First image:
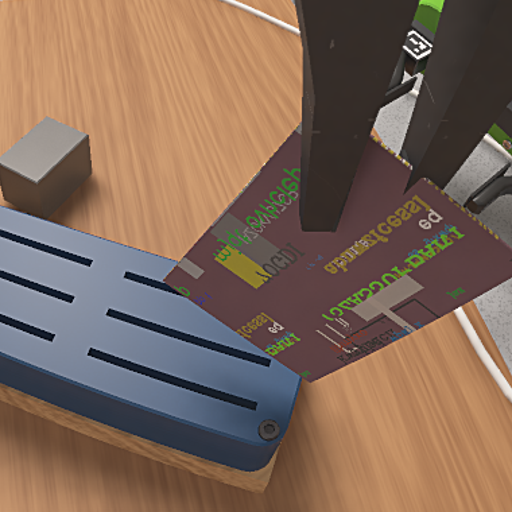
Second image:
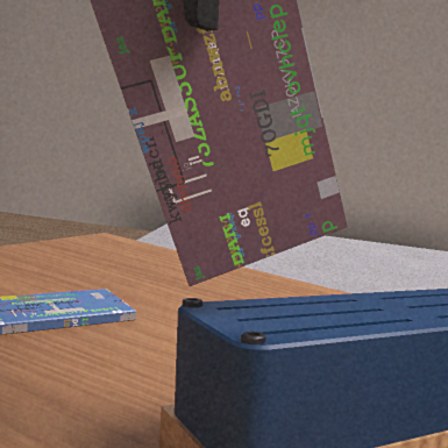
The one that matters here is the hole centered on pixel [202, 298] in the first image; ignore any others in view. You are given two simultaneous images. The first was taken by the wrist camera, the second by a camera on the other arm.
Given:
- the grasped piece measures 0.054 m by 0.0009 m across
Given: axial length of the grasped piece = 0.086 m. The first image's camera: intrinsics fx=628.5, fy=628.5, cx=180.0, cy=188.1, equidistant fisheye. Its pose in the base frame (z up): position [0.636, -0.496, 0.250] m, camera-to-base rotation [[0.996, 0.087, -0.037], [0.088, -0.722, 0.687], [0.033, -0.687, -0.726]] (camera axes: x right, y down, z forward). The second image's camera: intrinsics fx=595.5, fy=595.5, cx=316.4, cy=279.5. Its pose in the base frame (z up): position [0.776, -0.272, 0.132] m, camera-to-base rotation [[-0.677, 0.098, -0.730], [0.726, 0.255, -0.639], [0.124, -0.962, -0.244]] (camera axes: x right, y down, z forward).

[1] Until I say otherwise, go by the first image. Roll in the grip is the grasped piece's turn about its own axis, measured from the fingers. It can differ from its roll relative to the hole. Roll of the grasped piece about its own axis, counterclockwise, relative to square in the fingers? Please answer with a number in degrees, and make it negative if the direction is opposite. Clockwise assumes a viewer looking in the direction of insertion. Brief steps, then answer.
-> Across its leading end, its midline runs from (166, 282) to (306, 379)
Square in the fingers, that would run from (154, 324) to (313, 339)
So it's rolled about 31° clockwise
=> -31
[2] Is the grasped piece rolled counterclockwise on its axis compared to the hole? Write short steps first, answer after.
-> Across its leading end, its midline runs from (166, 282) to (306, 379)
Matched to the hole, that would run from (160, 293) to (310, 368)
So it's rolled about 9° clockwise
=> no
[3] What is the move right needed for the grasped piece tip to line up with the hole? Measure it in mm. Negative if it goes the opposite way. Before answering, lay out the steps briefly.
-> Leading end at (238, 333), hole at (202, 298)
Gap along the axis ≈ 19.4 mm
Pushed straight in, it lands at (233, 358)
Its miss has a component of 38.4 px right
Scale that way ≈ 3.07 px/mm
Offset = 38.4 / 3.07 = 12.5 mm
=> -12.5
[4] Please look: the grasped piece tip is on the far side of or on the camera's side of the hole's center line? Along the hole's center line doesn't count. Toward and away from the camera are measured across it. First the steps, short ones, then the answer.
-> The first image: leading end at (238, 333), hole at (202, 298)
The second image: leading end at (271, 255), hole at (342, 326)
Let g be the gap along the axis, d the offset away from the first image's camera, and s the offset to the right in the first image
s ≈ 12.5 mm
In the first image it looks -9.4 mm out along the axis: 0.48 g + 0.88 d - 0.05 s = -9.4
In the second image it looks 19.9 mm out along the axis: 0.97 g - 0.16 d - 0.18 s = 19.9
Solving: g = 19.4 mm, d = -20.6 mm
=> camera's side
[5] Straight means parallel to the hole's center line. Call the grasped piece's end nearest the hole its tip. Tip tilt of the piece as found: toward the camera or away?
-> As found, the tip is tilted 4° away from the camera.
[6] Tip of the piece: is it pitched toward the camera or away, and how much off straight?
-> Away, 4°
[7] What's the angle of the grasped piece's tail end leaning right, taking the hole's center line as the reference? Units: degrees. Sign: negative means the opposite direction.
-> 21
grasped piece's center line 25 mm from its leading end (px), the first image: (280, 303)
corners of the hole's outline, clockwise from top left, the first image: (126, 270), (283, 318), (281, 326), (123, 277)
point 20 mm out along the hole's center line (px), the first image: (204, 267)
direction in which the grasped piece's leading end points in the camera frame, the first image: [-0.36, 0.49, 0.79]
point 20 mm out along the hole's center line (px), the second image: (347, 261)
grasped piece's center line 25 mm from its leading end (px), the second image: (249, 177)
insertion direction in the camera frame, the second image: [-0.08, 0.98, 0.17]
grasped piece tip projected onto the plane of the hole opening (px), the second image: (267, 316)
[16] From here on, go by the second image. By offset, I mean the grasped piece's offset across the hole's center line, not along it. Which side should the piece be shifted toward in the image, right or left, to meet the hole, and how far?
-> Right, 23.3 mm
